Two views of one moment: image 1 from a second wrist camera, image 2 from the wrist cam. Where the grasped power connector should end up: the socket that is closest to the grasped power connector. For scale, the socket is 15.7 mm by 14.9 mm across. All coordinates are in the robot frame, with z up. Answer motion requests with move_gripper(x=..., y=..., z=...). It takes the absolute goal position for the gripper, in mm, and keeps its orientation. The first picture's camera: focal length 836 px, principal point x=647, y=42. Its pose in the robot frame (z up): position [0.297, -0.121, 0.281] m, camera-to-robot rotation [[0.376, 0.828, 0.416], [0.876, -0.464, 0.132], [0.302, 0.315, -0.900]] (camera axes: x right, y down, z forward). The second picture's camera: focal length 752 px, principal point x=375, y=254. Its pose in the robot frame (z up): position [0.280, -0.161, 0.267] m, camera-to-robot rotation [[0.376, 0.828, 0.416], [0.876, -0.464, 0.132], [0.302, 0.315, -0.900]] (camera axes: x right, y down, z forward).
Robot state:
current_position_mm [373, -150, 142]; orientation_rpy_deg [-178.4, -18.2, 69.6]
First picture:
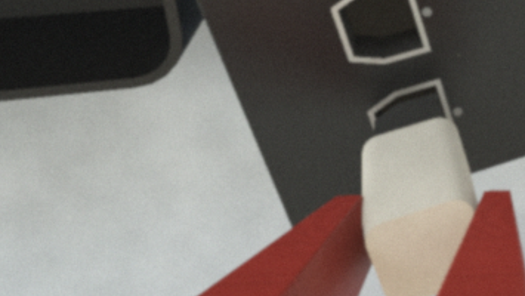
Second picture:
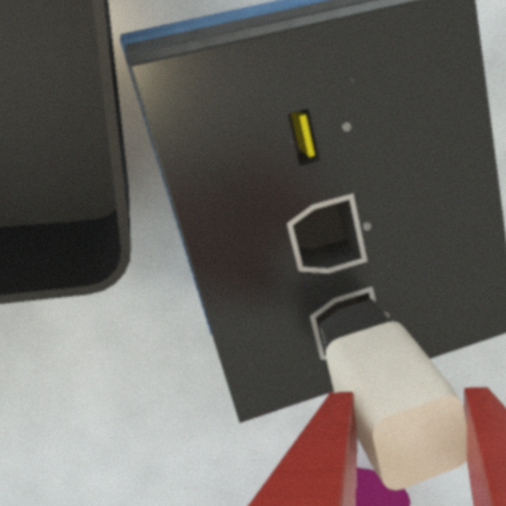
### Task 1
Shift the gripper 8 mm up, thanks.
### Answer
move_gripper(x=373, y=-150, z=150)
